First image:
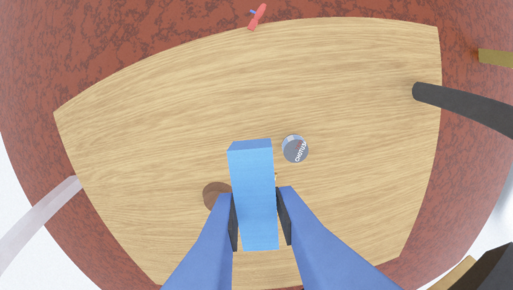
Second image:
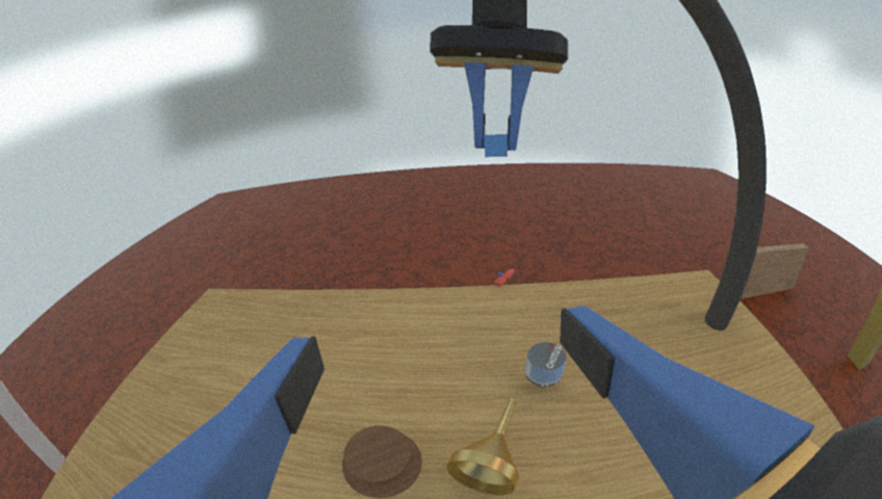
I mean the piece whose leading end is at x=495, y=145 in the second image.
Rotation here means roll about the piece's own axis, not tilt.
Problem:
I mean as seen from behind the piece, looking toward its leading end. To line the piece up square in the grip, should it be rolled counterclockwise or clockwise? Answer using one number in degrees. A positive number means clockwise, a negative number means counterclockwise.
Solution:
-5

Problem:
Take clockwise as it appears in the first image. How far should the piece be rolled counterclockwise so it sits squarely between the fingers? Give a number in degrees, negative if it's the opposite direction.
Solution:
5

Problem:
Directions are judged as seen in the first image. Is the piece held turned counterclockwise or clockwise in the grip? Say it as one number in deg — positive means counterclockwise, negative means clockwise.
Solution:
-5

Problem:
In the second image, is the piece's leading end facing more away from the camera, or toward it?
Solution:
Toward

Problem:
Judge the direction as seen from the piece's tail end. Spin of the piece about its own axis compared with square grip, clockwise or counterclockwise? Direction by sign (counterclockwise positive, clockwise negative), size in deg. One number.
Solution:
-5
